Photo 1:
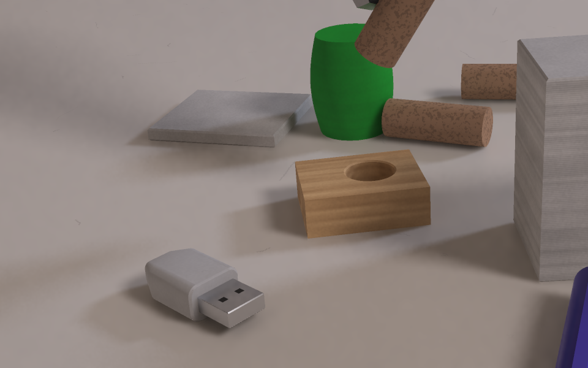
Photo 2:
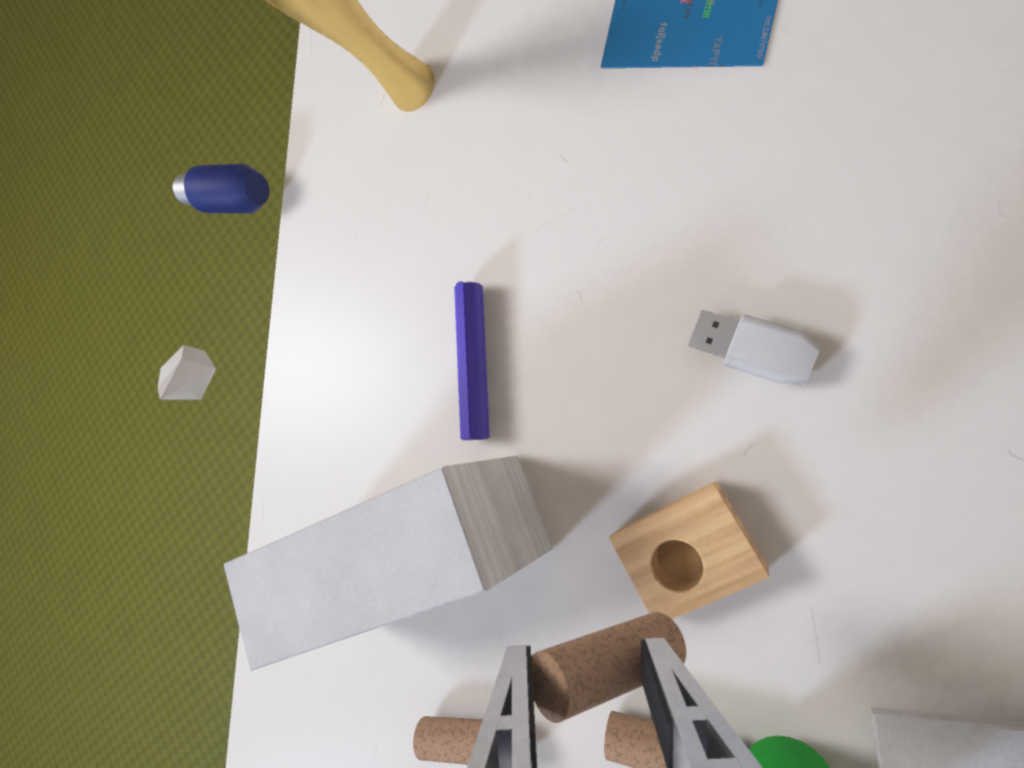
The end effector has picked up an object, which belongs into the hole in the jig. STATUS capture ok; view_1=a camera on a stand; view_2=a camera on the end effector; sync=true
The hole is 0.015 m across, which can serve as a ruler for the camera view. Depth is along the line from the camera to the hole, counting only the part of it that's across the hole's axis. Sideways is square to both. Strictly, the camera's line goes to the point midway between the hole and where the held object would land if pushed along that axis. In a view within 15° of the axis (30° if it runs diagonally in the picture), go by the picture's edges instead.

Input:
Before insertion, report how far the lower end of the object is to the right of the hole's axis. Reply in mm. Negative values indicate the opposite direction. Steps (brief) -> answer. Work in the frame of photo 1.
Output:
Tip at (375, 53), hole at (370, 170)
Gap along the axis ≈ 33.3 mm
Pushed straight in, it lands at (379, 156)
Its miss has a component of 10.0 px to the right
Scale that way ≈ 3.26 px/mm
Offset = 10.0 / 3.26 = 3.1 mm
Answer: 3.1
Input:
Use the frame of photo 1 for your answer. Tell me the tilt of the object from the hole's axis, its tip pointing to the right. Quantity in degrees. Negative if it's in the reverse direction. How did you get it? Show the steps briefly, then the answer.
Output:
Tip at (375, 53)
10 mm back along its center line: (391, 26)
If it were straight, that would be at (373, 20)
The difference has a component of 17.4 px to the right
At about 3.43 px/mm, that's 17.4 / 3.43 = 5.1 mm
Its back end leans asin(5.1 / 10) = 31° that way, so its tip points to the left
Answer: -31
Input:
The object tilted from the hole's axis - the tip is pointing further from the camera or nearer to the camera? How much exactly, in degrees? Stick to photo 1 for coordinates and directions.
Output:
further, 10°
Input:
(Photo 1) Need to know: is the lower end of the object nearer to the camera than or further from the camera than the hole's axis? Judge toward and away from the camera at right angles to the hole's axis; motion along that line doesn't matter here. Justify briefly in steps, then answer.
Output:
Photo 1: tip at (375, 53), hole at (370, 170)
Photo 2: tip at (663, 641), hole at (676, 565)
Let g be the gap along the axis, d the offset away from photo 1's camera, and s the offset to the right in photo 1
s ≈ 3.0 mm
In photo 1 it looks 34.6 mm out along the axis: 0.92 g + 0.4 d = 34.6
In photo 2 it looks 5.6 mm across the axis (right is positive): 0.75 d - 0.66 s = 5.6
Solving: g = 33.2 mm, d = 10.1 mm
Answer: further
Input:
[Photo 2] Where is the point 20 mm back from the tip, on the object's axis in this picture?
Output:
(604, 664)
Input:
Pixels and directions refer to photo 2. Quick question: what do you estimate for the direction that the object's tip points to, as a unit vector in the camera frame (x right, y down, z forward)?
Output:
[0.82, 0.00, 0.57]
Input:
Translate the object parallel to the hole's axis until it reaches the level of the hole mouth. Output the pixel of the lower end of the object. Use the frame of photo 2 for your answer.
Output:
(680, 602)
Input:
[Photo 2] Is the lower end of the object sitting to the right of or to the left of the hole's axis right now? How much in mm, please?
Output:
right, 5.1 mm
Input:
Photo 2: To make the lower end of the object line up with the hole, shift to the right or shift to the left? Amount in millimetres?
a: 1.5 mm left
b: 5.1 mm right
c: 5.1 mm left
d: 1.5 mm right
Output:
c
